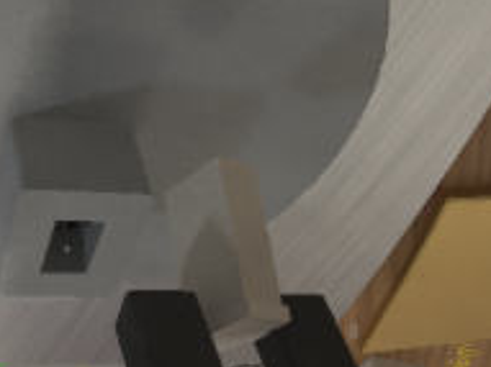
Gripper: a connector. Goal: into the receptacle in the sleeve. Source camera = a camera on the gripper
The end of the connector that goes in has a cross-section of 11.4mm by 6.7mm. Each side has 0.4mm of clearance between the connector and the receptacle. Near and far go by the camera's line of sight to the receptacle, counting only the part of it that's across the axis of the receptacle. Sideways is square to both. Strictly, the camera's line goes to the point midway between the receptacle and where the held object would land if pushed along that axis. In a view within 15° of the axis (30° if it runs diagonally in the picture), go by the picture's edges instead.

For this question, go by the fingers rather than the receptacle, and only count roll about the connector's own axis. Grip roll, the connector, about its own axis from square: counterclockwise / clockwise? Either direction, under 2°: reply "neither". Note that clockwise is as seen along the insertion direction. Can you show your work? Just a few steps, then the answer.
Across its leading end, its midline runs from (182, 195) to (235, 158)
Square in the fingers, that would run from (193, 197) to (224, 156)
So it's rolled about 18° clockwise
So: Clockwise

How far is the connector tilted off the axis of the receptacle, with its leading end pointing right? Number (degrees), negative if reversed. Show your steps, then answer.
Leading end at (208, 177)
20 mm back along its center line: (233, 317)
If it were straight, that would be at (248, 297)
The difference has a component of 15.9 px left
At about 7.83 px/mm, that's 15.9 / 7.83 = 2.0 mm
Its back end leans asin(2.0 / 20) = 6° that way, so its leading end points right
So: +6

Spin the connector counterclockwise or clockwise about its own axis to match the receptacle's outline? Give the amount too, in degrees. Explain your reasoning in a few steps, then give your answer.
Across its leading end, its midline runs from (182, 195) to (235, 158)
Matched to the receptacle, that would run from (193, 197) to (224, 156)
So it's rolled about 18° clockwise
So: 18° counterclockwise

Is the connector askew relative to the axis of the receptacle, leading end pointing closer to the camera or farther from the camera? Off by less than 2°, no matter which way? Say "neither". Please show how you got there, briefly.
If it were straight, the connector would be seen about 50° from end-on
It's seen about 63° from end-on
Its back end leans 63 - 50 = 13° farther from the camera, so its leading end points closer to the camera
So: Closer

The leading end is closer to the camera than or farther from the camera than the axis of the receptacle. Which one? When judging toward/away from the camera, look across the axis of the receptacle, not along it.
Closer

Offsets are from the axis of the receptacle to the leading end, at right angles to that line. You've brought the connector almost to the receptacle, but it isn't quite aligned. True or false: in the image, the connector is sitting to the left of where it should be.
False

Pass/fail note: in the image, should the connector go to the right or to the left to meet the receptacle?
To the left

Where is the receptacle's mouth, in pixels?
(71, 248)

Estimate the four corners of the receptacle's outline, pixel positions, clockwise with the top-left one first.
(55, 220), (105, 221), (86, 273), (39, 272)

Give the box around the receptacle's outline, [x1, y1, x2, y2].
[39, 220, 105, 273]

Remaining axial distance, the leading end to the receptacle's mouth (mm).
1.7 mm

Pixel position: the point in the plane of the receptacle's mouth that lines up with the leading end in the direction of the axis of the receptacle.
(205, 168)
